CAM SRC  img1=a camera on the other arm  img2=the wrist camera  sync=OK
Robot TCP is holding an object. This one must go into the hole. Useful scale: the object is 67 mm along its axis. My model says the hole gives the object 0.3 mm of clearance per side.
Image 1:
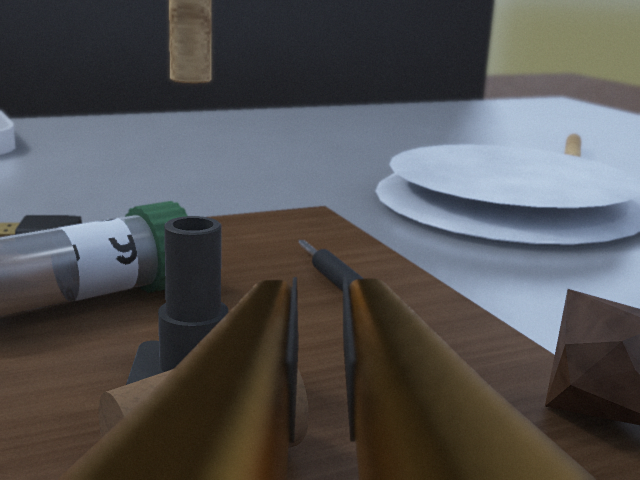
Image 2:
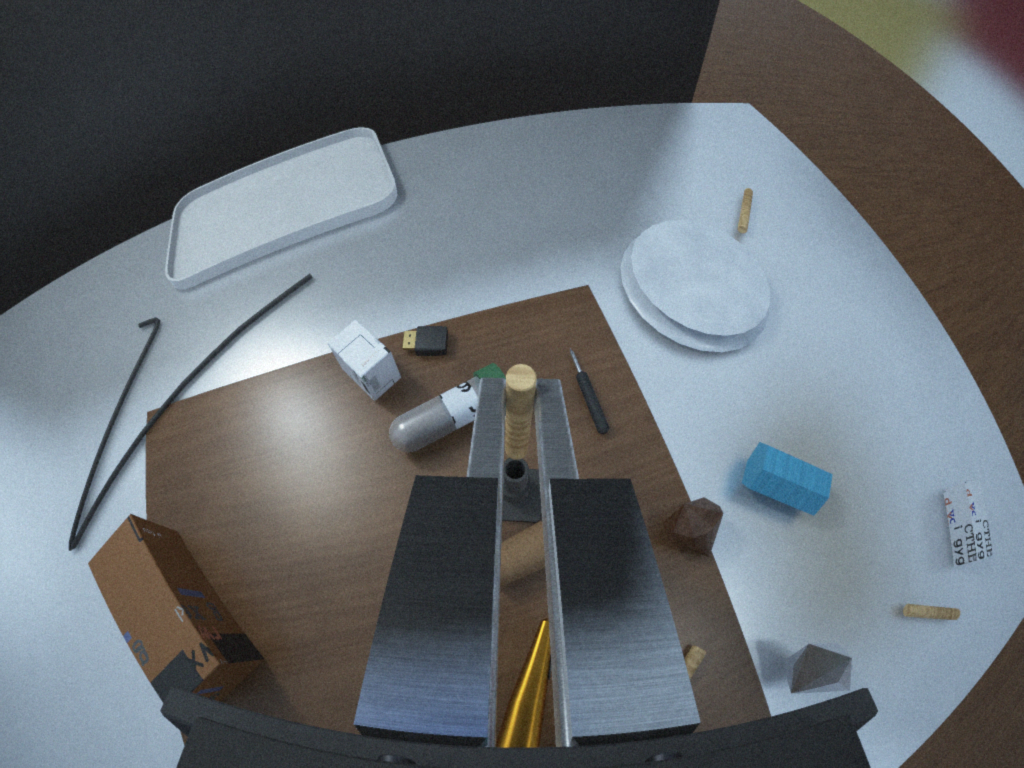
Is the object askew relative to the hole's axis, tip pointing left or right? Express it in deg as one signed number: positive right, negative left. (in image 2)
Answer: 0
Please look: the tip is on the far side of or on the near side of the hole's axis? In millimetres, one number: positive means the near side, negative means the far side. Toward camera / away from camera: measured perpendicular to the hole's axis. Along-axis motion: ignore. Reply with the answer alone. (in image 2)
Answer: 2
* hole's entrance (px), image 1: (192, 224)
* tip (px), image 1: (191, 80)
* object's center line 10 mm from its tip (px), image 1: (190, 37)
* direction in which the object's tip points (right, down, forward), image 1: [-0.04, 0.95, 0.32]
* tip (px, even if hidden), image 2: (516, 449)
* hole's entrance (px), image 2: (515, 469)
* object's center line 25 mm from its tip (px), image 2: (517, 428)
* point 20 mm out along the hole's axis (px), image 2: (516, 457)
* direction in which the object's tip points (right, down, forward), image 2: [-0.01, 0.47, 0.88]
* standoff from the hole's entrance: 36 mm
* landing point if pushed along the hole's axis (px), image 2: (514, 472)
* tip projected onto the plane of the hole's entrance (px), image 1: (192, 226)
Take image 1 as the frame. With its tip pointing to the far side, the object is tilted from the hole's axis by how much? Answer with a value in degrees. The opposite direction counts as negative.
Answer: -1
